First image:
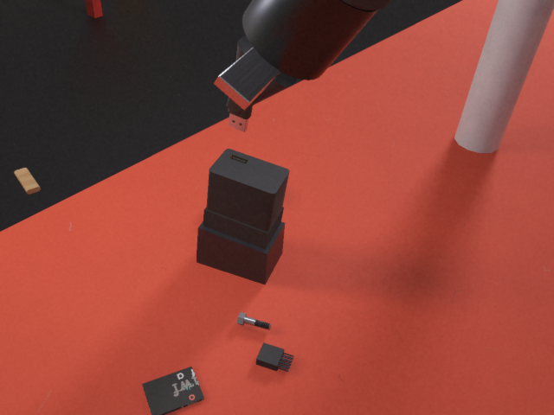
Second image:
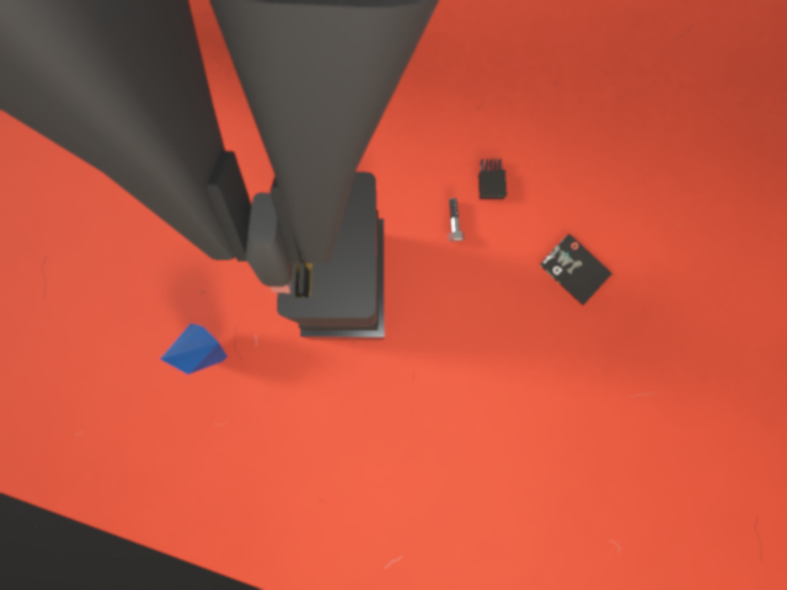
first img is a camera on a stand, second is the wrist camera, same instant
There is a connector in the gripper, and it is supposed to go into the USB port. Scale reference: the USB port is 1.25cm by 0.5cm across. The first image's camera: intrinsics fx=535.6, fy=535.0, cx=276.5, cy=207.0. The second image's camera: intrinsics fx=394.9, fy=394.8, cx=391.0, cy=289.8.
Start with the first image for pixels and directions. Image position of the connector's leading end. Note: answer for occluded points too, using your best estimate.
(237,127)

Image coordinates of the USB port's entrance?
(238,159)

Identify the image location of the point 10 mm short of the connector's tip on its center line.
(239,115)

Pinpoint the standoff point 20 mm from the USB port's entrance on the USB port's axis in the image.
(241,135)

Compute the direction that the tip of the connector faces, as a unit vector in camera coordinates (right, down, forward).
[-0.15, 0.64, 0.76]

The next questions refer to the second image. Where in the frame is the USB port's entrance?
(303,277)

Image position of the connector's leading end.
(283,269)

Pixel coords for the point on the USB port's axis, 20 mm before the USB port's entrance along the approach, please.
(288,262)

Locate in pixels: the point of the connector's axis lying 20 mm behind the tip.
(273,241)

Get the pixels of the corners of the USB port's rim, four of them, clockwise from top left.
(296,258), (312,258), (311,297), (294,297)

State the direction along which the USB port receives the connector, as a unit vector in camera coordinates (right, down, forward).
[-0.02, 0.17, 0.98]

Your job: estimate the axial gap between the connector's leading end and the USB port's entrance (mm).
25

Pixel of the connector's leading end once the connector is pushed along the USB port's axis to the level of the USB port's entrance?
(303,287)

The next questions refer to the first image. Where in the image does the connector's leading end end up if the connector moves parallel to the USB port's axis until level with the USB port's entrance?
(234,157)

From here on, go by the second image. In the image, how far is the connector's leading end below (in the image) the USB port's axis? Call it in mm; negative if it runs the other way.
3

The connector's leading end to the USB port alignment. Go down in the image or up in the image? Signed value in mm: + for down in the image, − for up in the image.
-3

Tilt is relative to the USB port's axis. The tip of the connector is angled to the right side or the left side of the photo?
It is angled to the left side.

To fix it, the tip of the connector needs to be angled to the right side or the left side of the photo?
It needs to be angled to the right side.

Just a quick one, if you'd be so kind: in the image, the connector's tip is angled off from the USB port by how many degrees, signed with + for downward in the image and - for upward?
+3°

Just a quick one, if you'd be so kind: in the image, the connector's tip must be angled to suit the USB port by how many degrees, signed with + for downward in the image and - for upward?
-3°
